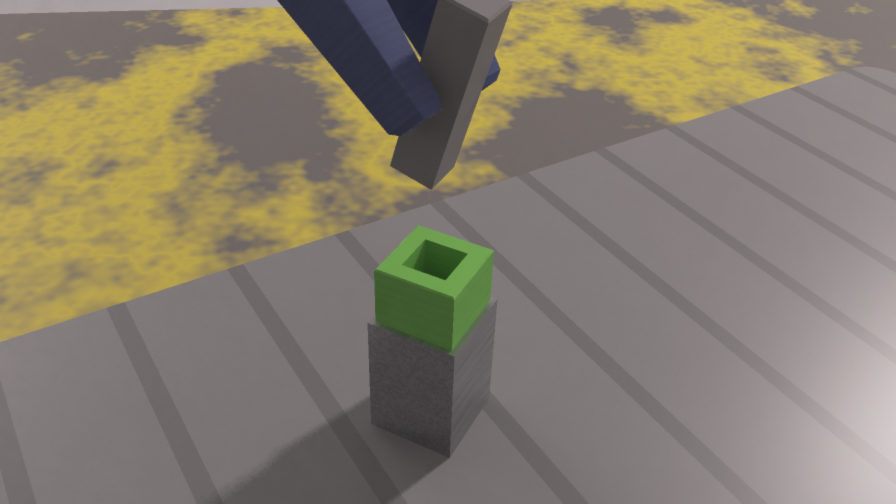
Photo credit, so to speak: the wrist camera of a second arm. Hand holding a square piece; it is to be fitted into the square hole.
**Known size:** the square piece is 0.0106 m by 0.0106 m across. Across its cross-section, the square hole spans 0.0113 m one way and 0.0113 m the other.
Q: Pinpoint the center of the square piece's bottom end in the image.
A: (421, 168)

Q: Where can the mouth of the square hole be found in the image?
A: (435, 259)

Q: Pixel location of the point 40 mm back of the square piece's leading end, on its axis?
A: (473, 9)

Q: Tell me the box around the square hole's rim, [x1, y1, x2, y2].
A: [401, 239, 468, 280]

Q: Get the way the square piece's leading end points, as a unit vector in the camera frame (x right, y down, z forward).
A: [-0.26, 0.68, 0.69]

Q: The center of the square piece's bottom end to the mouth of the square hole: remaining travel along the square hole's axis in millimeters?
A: 22.0 mm

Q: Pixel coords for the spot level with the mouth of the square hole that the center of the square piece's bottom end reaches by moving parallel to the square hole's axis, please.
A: (420, 248)

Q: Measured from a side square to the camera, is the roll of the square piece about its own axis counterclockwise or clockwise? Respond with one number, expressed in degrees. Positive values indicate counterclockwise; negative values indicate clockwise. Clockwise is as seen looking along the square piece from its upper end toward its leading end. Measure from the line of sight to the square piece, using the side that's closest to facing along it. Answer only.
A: -18

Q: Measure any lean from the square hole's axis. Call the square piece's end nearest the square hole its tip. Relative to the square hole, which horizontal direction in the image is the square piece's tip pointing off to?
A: Left

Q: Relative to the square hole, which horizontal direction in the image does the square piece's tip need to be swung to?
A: Right

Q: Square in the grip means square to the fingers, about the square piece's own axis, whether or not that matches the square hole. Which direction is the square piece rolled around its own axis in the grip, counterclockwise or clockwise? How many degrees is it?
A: Counterclockwise, 13 deg

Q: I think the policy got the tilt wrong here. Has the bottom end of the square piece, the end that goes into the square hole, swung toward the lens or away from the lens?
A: away

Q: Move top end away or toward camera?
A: away

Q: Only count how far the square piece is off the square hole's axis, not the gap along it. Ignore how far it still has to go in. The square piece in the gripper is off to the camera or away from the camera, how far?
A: Away from the camera, 4.2 mm.
